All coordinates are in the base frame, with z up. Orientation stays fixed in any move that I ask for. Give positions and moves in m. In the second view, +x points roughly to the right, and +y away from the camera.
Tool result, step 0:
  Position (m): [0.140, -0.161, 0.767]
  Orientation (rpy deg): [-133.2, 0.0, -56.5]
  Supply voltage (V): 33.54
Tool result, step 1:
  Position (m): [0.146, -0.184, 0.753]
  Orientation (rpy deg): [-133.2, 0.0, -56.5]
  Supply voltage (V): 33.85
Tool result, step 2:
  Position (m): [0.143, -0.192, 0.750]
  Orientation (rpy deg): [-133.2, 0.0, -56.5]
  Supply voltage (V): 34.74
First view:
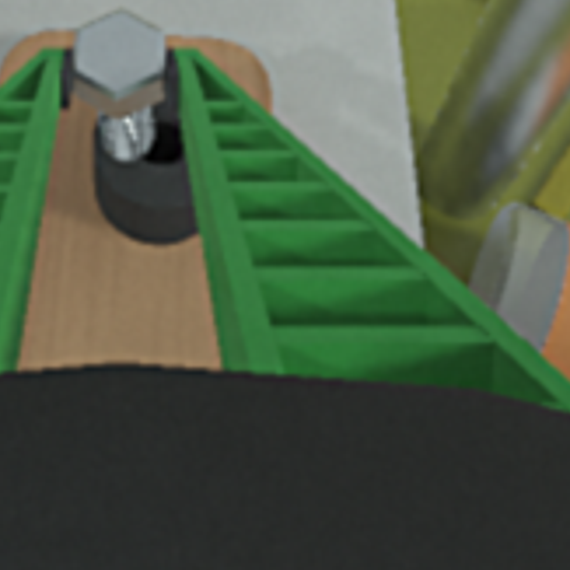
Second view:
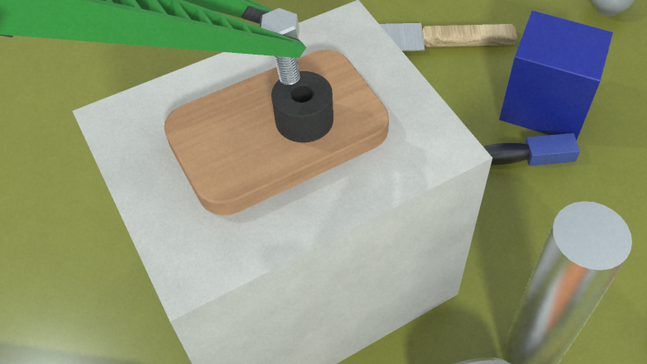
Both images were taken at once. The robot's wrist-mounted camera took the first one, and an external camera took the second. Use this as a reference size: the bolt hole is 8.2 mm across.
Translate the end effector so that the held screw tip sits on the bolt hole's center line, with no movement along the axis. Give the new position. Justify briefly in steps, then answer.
Now at [0.143, -0.192, 0.750]
Move by [0.004, -0.004, 0.000]
x: 0.143 + 0.004 = 0.147
y: -0.192 - 0.004 = -0.196
z: 0.750 + 0.000 = 0.750
=> [0.147, -0.196, 0.750]
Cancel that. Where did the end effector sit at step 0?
[0.140, -0.161, 0.767]
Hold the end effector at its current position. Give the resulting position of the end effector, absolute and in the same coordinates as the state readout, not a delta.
[0.143, -0.192, 0.750]
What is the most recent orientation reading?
[-133.2, 0.0, -56.5]
